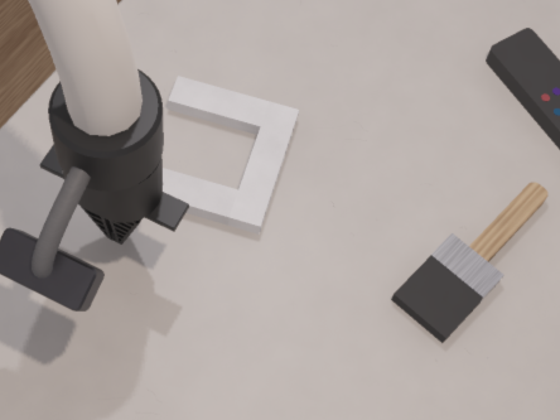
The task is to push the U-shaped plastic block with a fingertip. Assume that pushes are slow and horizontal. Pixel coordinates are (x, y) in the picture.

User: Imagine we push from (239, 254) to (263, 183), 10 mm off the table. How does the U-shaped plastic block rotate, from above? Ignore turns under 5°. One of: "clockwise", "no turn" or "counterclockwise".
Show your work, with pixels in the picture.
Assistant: In the picture, it goes mostly up.
The center of mass is at (228, 156).
The push's line passes right of the center of mass.
Pushing up, right of the center of mass, turns it counterclockwise.
Answer: counterclockwise
